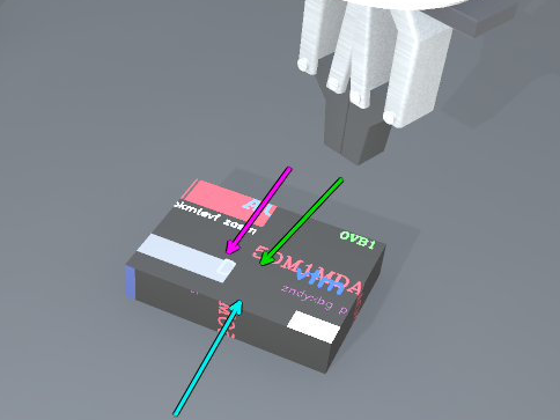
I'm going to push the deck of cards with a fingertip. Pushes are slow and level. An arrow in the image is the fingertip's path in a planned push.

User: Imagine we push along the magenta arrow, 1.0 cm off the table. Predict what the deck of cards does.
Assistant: It slides, and turns counterclockwise by about 15° (seen from above).
